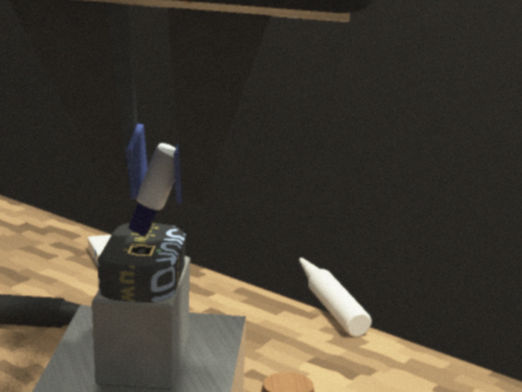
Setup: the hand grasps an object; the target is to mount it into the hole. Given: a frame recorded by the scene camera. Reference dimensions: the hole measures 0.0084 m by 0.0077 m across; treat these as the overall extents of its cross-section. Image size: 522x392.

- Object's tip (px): (138, 230)
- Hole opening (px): (141, 250)
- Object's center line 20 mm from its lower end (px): (157, 183)
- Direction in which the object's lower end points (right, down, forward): [-0.41, 0.81, 0.42]
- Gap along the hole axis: 8 mm
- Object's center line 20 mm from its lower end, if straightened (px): (137, 178)
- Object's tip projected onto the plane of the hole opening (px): (138, 250)
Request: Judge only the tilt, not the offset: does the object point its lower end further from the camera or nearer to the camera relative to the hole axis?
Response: Further
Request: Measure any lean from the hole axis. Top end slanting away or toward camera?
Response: toward
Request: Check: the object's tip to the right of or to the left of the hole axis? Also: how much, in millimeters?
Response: 1 mm left
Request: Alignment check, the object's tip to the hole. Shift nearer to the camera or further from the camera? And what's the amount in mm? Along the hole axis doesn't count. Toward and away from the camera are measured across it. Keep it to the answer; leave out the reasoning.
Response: 0 mm
